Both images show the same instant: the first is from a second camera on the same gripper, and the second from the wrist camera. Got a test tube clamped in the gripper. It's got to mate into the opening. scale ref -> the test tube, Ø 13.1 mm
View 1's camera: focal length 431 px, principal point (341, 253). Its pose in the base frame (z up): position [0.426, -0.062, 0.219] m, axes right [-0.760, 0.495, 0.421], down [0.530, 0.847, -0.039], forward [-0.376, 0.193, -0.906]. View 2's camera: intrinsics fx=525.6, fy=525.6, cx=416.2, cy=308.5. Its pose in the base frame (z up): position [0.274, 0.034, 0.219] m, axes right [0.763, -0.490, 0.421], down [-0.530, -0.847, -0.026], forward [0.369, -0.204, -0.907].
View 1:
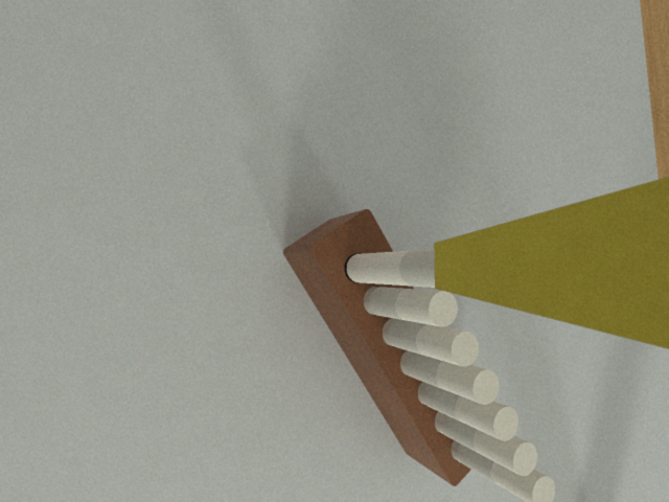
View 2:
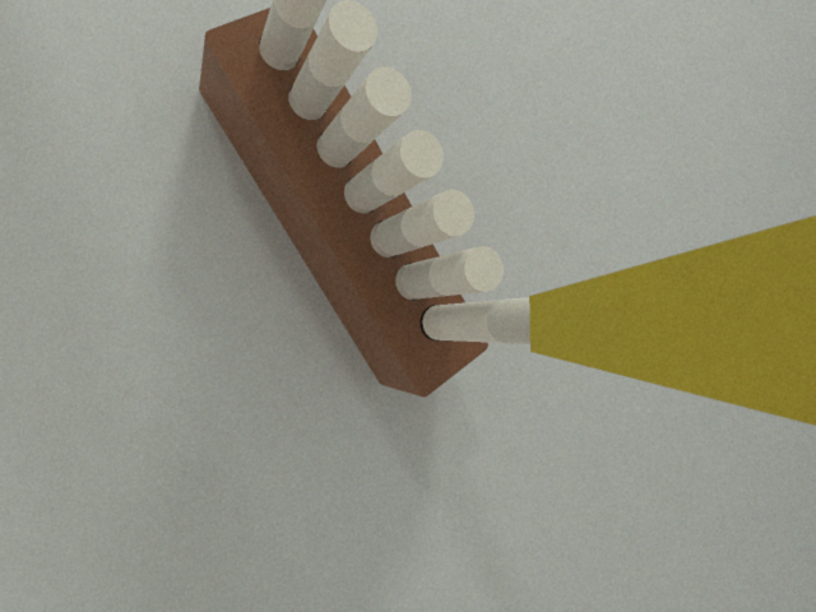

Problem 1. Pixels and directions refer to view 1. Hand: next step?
It's lined up and straight, so slide it straight in.
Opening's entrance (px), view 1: (357, 268)
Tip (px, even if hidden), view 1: (358, 268)
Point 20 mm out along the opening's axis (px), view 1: (379, 267)
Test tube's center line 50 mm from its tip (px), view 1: (423, 268)
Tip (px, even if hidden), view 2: (437, 322)
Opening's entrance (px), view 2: (436, 322)
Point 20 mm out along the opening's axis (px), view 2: (462, 322)
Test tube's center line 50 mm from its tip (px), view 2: (515, 321)
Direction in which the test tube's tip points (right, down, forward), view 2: [-0.42, 0.03, 0.91]
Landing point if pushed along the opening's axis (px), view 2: (436, 322)
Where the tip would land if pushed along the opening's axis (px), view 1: (357, 268)
